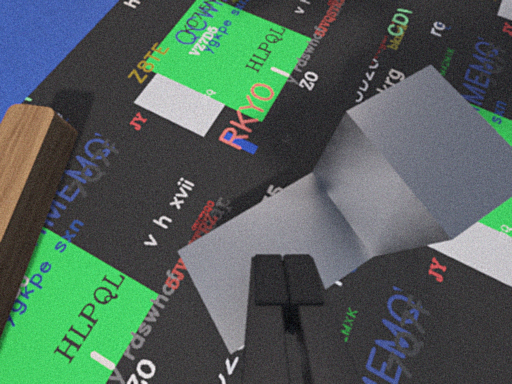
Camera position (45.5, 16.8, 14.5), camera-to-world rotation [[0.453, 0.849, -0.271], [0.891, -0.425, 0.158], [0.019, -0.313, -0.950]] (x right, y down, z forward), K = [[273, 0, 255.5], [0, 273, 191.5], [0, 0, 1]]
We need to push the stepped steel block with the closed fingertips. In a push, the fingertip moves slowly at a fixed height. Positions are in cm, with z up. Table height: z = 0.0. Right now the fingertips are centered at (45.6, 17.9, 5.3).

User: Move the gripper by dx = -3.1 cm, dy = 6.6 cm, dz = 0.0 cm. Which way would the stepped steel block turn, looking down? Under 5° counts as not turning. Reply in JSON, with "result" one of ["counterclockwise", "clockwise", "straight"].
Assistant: {"result": "clockwise"}
